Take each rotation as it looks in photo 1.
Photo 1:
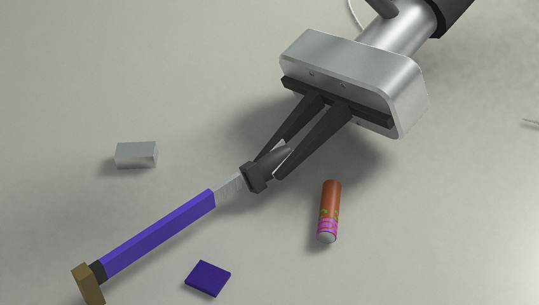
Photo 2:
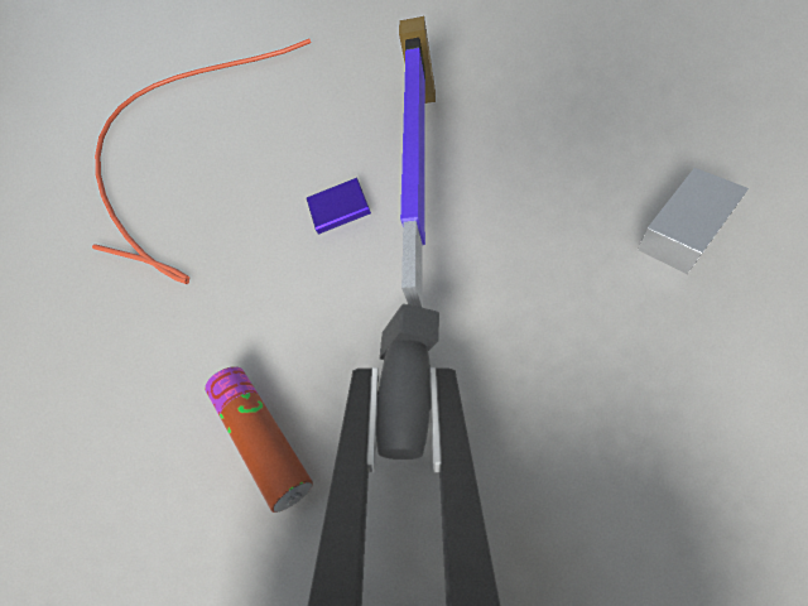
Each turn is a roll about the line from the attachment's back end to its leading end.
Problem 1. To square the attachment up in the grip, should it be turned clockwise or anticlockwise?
Clockwise
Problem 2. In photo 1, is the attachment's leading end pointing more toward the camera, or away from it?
Toward
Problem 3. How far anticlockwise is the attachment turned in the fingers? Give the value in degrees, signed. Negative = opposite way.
19
